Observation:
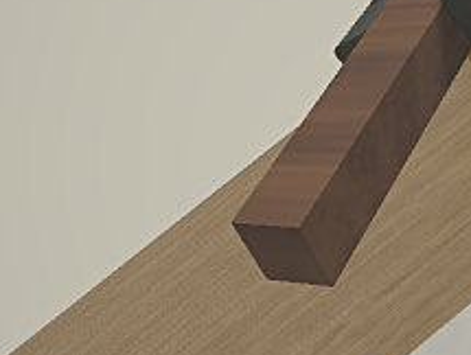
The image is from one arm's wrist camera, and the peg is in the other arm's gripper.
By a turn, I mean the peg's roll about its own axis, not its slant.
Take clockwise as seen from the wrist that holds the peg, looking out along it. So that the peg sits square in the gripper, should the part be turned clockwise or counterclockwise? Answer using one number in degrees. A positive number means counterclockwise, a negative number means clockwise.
-22
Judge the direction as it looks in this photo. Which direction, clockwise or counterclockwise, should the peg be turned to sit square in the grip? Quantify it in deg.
Counterclockwise, 22°
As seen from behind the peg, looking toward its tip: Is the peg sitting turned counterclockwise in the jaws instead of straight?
Yes
